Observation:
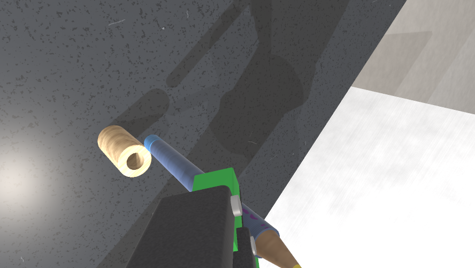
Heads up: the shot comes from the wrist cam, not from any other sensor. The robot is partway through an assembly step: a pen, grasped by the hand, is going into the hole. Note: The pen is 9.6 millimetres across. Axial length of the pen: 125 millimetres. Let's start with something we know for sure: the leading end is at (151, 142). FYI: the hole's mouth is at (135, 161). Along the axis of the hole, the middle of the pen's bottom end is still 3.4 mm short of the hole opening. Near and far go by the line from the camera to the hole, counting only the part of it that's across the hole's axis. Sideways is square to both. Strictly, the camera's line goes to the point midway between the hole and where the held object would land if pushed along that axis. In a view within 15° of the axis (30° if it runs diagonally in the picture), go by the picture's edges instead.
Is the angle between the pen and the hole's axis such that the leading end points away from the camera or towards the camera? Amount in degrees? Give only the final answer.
away, 9°
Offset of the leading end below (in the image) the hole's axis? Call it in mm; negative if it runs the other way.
-14.2
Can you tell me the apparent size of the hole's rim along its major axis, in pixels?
19 px
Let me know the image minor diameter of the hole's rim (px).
16 px
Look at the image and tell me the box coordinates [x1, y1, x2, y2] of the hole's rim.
[126, 152, 144, 169]
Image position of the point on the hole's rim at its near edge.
(129, 156)
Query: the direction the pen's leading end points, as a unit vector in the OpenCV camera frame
[-0.47, -0.29, 0.83]
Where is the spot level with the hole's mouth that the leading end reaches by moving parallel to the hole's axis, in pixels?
(149, 140)
